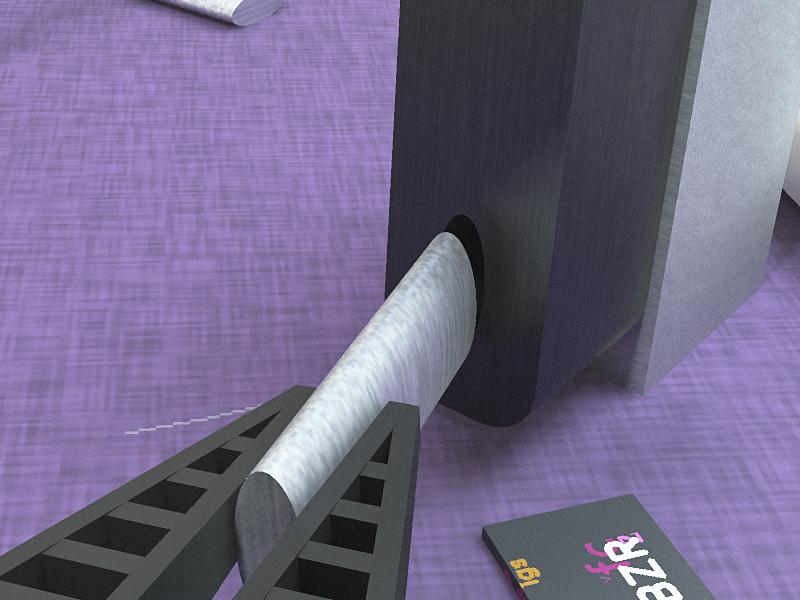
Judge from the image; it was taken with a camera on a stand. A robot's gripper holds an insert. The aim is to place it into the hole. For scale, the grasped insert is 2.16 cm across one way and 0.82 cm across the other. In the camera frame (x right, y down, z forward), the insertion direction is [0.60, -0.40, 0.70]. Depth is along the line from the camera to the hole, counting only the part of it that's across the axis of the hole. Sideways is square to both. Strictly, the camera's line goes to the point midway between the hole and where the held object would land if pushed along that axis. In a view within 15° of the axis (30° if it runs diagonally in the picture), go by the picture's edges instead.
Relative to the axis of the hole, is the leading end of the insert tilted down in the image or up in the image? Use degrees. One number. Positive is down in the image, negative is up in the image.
-11
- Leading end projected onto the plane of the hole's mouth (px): (469, 287)
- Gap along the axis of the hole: 5.2 mm
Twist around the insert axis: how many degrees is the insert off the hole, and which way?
6°, counterclockwise
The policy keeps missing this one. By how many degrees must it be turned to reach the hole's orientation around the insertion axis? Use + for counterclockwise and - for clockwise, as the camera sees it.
-6°
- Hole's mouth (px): (458, 283)
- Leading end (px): (448, 302)
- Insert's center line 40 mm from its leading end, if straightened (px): (255, 436)
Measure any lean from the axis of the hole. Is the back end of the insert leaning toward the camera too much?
Yes
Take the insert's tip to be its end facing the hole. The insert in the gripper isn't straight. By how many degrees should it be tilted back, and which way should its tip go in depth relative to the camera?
12°, tip toward the camera
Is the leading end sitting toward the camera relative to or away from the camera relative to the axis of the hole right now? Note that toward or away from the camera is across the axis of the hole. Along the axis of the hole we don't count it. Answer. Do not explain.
Toward
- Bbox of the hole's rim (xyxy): [434, 214, 484, 348]
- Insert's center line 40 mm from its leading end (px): (337, 460)
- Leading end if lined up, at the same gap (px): (437, 297)
